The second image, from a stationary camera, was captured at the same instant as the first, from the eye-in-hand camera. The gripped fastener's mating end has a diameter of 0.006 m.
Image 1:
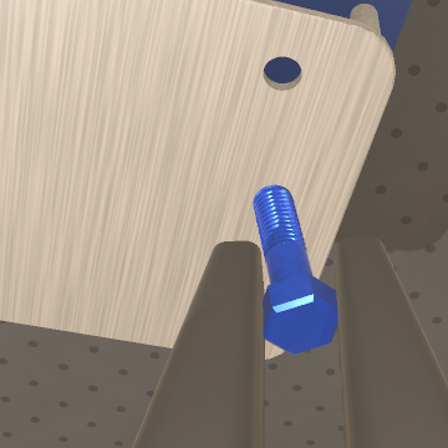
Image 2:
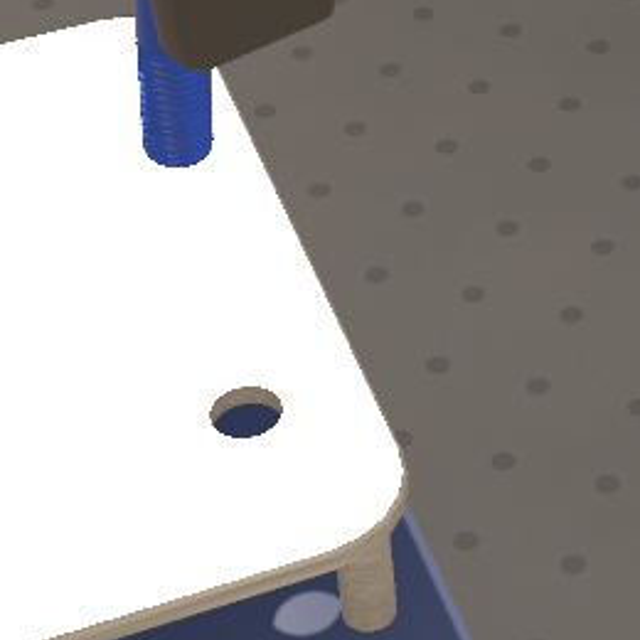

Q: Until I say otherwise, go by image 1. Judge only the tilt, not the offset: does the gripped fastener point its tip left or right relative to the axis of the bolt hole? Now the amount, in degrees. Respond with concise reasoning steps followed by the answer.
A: Tip at (272, 200)
20 mm back along its center line: (294, 292)
If it were straight, that would be at (272, 295)
The difference has a component of 22.1 px right
At about 7.61 px/mm, that's 22.1 / 7.61 = 2.9 mm
Its back end leans asin(2.9 / 20) = 8° that way, so its tip points left
=> 8 degrees left
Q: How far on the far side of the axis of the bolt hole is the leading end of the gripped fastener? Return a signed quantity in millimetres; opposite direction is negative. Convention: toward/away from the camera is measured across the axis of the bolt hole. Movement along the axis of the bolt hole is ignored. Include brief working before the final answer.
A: Image 1: tip at (272, 200), bolt hole at (282, 73)
Image 2: tip at (178, 144), bolt hole at (246, 412)
Let g be the gap along the axis, d the offset away from image 1's camera, and s the offset to the right in image 1
s ≈ -1.6 mm
In image 1 it looks 18.1 mm out along the axis: 0.52 g + 0.85 d + 0.01 s = 18.1
In image 2 it looks 22.8 mm out along the axis: 0.7 g - 0.3 d - 0.65 s = 22.8
Solving: g = 31.9 mm, d = 1.8 mm
=> 1.8
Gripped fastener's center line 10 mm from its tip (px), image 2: (174, 59)
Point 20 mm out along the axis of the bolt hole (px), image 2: (222, 250)
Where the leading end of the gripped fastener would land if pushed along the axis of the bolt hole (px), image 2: (219, 410)
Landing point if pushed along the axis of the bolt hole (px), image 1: (273, 83)
